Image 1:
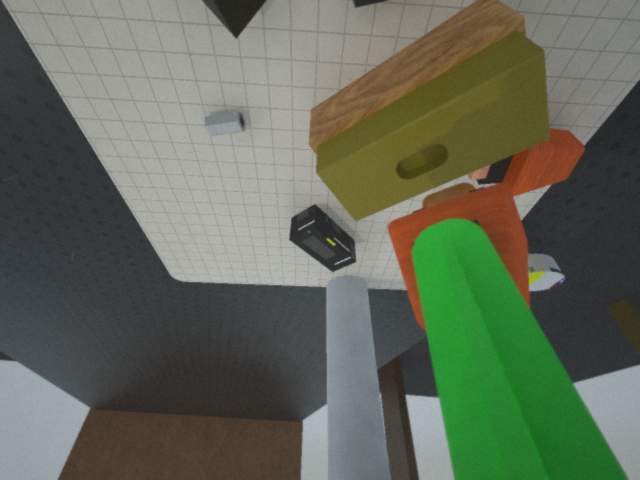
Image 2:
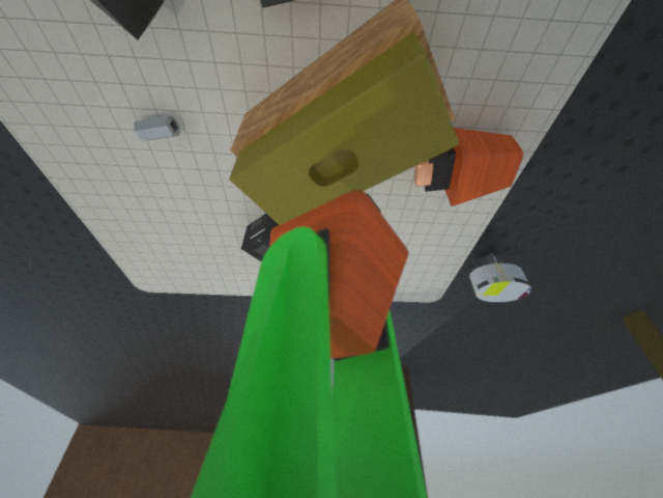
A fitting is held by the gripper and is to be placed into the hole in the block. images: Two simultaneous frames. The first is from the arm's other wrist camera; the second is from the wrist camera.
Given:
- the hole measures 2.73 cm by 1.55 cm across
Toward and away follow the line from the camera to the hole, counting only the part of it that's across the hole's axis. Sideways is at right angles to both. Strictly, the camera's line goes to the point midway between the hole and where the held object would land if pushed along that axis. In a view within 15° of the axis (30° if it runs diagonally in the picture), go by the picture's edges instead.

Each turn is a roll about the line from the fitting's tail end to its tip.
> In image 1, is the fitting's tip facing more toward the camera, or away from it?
away
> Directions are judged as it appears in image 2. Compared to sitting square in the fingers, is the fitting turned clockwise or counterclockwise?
counterclockwise
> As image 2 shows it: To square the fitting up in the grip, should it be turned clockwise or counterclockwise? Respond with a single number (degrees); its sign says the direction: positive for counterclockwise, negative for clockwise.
-3
